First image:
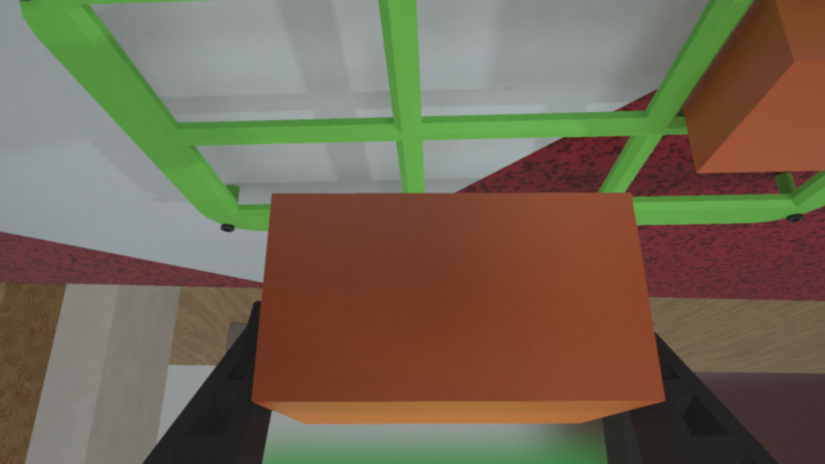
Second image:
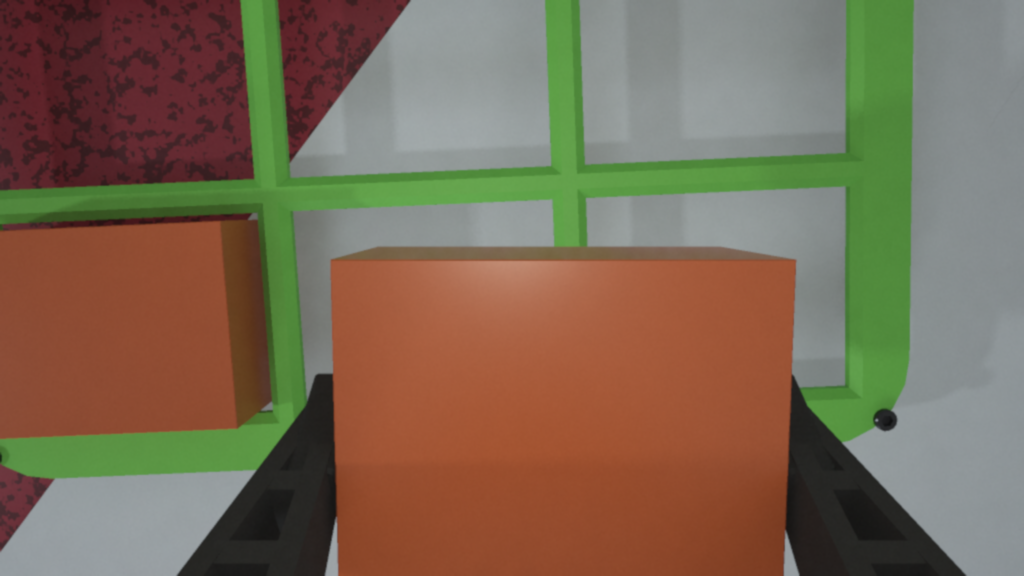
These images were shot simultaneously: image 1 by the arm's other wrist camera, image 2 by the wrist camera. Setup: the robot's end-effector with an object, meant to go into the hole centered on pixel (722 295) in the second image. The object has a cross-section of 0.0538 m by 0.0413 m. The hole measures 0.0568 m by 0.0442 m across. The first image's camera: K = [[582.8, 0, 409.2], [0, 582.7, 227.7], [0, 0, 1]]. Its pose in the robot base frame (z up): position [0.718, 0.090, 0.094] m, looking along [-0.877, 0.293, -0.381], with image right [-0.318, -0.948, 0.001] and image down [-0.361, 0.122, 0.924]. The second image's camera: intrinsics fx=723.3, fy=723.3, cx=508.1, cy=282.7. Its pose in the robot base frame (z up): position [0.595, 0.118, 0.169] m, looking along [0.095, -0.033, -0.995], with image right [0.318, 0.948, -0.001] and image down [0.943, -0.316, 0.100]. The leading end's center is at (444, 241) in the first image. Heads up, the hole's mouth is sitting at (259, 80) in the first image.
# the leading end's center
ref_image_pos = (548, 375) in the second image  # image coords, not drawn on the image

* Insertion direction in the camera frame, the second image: [0.00, -0.10, 0.99]
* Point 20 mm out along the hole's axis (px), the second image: (753, 307)
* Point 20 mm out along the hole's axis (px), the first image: (250, 159)

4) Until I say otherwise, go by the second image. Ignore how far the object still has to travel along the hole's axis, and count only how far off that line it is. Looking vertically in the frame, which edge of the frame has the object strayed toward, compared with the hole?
The bottom edge

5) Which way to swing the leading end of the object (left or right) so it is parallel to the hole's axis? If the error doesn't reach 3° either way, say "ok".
ok
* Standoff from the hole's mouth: 41.6 mm
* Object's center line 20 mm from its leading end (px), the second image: (556, 410)

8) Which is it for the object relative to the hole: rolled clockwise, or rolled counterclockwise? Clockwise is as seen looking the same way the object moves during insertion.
Clockwise

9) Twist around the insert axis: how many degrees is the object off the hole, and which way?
3°, clockwise
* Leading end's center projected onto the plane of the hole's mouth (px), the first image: (439, 56)
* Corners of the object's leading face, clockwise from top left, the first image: (271, 192), (631, 192), (563, 276), (313, 276)
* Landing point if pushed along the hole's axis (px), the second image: (538, 332)
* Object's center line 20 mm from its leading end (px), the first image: (447, 352)
